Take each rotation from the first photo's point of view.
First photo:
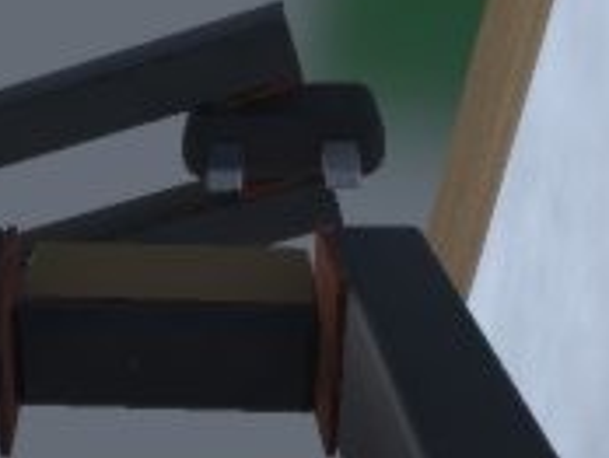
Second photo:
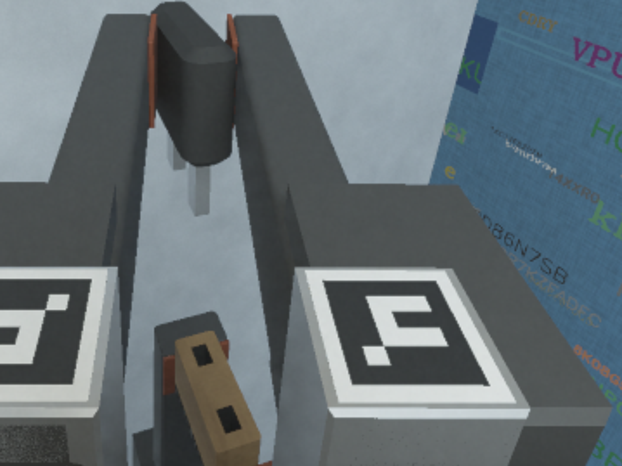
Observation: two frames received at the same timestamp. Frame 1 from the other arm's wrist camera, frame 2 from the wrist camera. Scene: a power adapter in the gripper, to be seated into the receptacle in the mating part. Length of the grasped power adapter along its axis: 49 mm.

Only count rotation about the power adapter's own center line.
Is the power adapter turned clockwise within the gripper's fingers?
yes
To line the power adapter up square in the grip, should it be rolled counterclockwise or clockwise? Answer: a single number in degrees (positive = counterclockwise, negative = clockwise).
16
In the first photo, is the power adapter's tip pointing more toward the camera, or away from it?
toward
